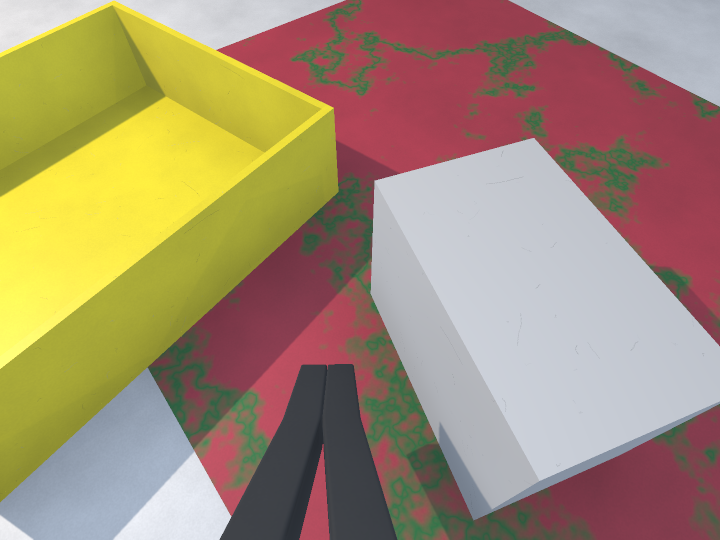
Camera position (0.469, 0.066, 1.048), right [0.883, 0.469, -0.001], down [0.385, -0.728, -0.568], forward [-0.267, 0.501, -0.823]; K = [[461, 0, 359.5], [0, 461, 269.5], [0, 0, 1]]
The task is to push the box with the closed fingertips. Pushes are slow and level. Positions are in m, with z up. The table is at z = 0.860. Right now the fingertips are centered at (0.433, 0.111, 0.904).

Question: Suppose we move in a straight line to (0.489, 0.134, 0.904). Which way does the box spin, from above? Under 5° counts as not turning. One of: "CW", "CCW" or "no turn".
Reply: CCW
